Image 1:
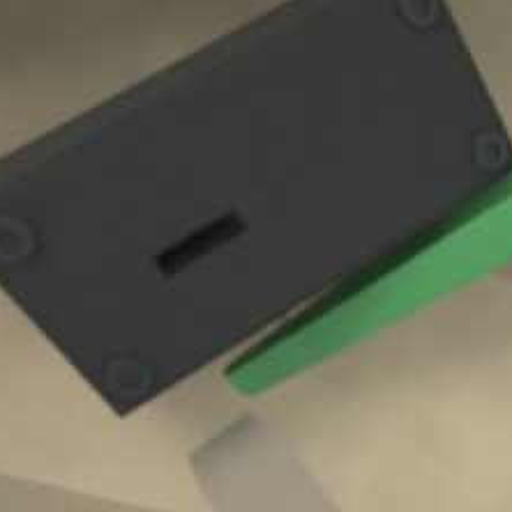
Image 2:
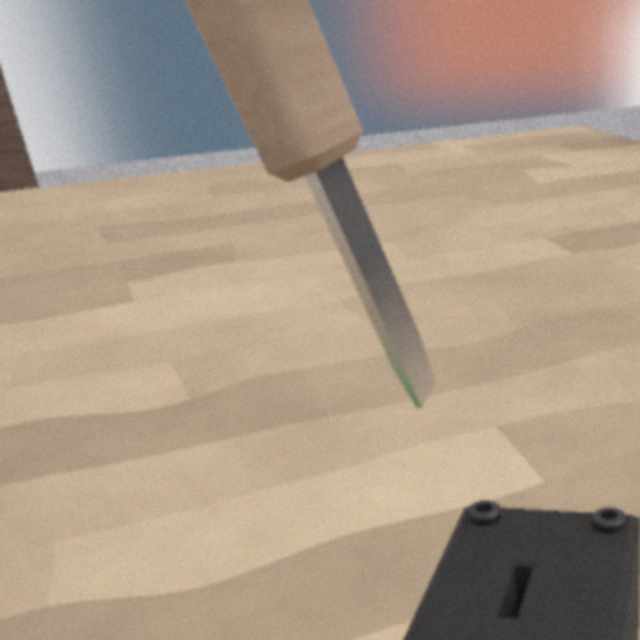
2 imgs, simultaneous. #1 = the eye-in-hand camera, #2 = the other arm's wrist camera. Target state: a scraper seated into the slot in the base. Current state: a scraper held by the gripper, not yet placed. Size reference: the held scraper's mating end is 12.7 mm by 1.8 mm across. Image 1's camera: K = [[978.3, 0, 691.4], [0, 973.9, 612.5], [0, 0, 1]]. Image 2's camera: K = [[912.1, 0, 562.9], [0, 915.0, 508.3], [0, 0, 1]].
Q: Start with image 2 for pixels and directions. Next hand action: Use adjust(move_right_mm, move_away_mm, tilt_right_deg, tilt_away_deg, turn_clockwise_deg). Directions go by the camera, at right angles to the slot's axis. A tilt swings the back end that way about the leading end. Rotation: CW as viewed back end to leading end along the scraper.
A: adjust(11.5, -19.7, 17, -5, 4)
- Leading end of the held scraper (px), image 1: (220, 435)
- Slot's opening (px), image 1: (202, 244)
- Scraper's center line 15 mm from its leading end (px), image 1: (263, 492)
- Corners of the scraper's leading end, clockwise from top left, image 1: (187, 455), (248, 411), (252, 415), (191, 459)
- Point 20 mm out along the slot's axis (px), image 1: (228, 263)
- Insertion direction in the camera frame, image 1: [-0.55, -0.41, 0.73]
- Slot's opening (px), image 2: (515, 588)
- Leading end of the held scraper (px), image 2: (426, 395)
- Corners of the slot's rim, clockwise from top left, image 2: (514, 562), (533, 564), (517, 616), (496, 615)
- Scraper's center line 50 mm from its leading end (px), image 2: (286, 81)
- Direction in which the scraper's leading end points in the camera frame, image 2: [0.33, 0.83, 0.45]
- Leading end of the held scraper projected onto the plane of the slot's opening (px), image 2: (442, 530)
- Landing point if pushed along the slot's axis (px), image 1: (187, 389)
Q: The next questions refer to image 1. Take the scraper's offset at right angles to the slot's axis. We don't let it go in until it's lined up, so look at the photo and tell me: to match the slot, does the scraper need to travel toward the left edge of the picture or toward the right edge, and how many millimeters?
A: Toward the right edge, 7.2 mm
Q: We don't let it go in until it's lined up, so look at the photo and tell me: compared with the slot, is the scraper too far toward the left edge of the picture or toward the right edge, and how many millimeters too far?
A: Toward the left edge, 7.2 mm
